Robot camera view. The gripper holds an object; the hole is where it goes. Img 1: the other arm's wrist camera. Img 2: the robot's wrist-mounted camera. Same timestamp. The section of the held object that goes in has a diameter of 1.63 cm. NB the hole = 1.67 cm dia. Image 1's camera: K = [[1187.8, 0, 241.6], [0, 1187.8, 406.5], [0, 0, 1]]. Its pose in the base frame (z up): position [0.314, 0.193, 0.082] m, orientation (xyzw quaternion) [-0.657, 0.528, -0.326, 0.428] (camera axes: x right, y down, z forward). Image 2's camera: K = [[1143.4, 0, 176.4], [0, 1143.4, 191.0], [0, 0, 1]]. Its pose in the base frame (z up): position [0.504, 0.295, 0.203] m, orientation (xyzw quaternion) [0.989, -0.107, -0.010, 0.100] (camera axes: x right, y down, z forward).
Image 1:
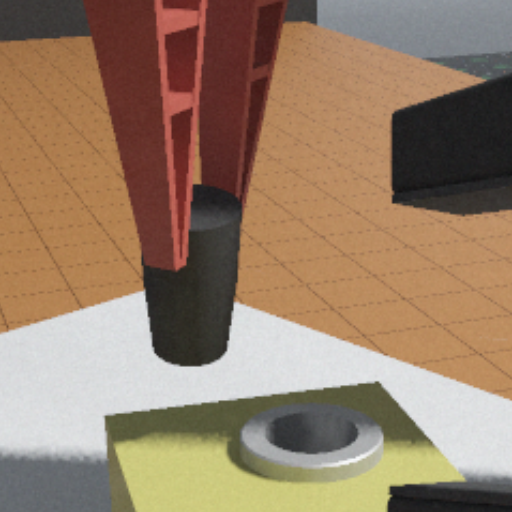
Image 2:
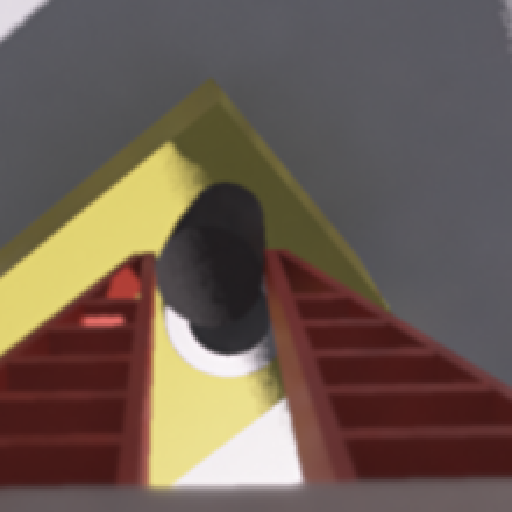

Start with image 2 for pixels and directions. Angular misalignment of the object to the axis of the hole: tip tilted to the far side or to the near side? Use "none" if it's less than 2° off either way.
Near side
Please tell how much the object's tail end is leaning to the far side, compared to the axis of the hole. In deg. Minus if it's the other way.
6
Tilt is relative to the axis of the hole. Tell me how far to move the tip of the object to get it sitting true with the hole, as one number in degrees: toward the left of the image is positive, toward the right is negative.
10°
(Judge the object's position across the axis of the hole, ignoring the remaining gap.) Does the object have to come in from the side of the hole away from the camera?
No
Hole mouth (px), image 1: (311, 432)
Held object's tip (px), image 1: (190, 345)
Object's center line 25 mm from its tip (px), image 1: (190, 219)
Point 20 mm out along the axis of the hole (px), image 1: (311, 326)
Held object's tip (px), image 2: (226, 217)
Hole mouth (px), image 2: (229, 316)
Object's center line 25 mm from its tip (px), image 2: (210, 270)
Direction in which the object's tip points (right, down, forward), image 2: [0.15, -0.32, 0.94]
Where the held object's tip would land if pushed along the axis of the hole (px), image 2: (223, 201)
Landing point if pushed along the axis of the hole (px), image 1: (193, 413)
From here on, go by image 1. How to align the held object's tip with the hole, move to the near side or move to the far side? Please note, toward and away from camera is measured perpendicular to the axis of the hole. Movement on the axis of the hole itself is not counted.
Near side
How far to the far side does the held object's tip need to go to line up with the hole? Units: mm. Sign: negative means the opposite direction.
-9
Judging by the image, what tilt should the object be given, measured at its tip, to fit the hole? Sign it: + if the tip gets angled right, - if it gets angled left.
3°
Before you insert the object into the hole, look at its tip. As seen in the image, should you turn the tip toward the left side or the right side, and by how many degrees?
The right side, 3 degrees
